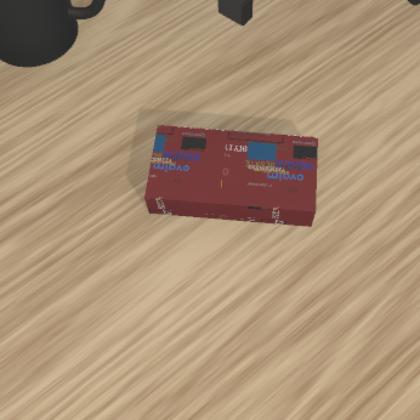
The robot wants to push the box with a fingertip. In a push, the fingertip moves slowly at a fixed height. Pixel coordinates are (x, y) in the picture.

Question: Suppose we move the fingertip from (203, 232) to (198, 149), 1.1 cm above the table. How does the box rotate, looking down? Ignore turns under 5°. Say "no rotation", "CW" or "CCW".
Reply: CW

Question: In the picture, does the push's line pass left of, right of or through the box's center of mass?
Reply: Left of it

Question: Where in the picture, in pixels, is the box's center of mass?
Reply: (233, 175)

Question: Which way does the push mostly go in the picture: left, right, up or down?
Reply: up
